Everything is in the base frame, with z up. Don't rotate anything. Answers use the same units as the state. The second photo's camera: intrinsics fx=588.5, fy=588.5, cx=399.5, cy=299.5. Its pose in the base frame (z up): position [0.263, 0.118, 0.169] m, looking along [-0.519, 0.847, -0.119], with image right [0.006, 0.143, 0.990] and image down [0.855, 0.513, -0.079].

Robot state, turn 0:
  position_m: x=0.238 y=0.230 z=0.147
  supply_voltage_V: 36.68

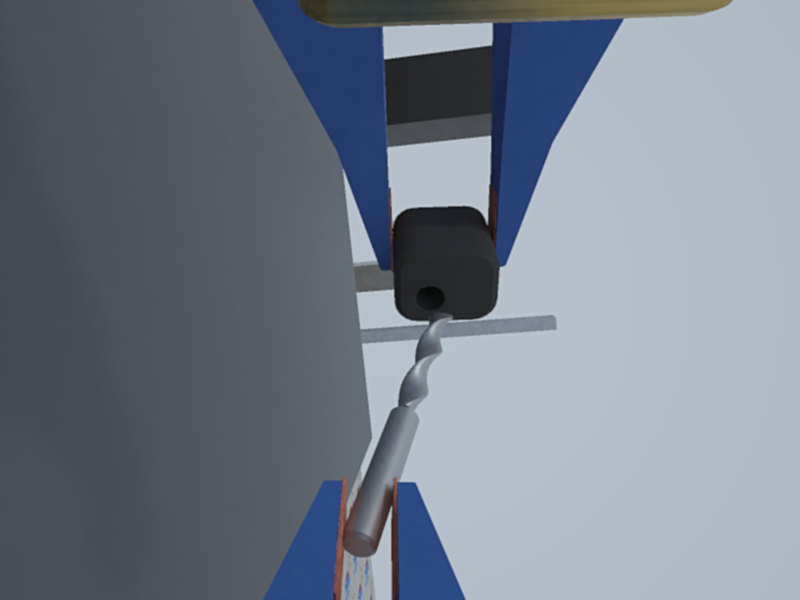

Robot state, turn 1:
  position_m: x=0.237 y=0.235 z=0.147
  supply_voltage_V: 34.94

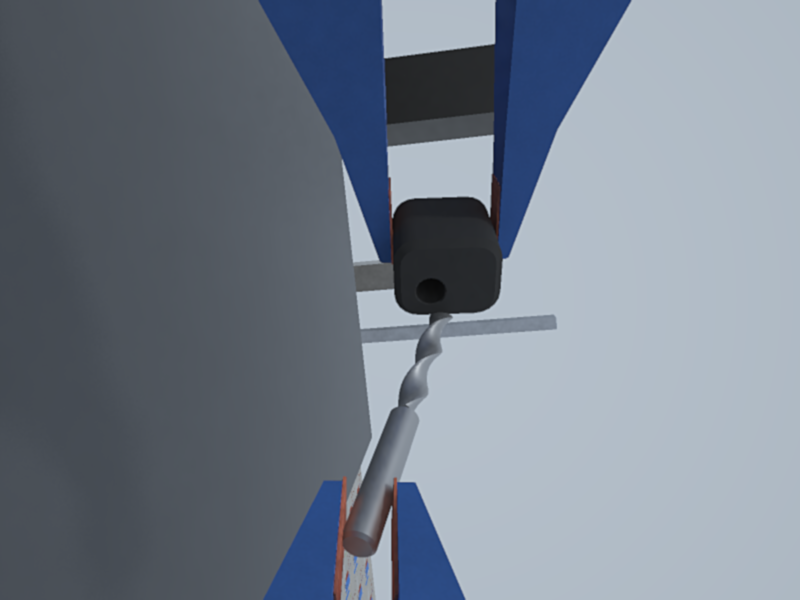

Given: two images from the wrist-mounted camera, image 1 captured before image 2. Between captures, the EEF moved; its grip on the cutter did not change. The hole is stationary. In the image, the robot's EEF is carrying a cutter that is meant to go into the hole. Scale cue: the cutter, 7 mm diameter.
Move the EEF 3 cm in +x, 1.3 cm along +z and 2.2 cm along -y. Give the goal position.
x=0.267 y=0.213 z=0.160
